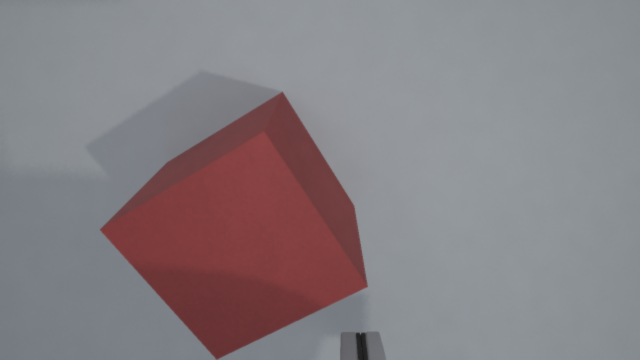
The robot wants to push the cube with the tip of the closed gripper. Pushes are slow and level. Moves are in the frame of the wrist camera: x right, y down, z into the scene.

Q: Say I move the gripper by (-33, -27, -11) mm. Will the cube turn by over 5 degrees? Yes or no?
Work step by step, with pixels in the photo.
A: The push goes from (359, 348) to (237, 262).
In the photo, it goes mostly left.
The center of mass is at (252, 215). Projected to the push's height, it's at (255, 204).
The push's line passes below the center of mass.
Pushing left, below the center of mass, turns it clockwise.
Answer: Yes

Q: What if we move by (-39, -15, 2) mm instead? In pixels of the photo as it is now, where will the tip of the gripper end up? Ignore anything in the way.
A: (227, 295)
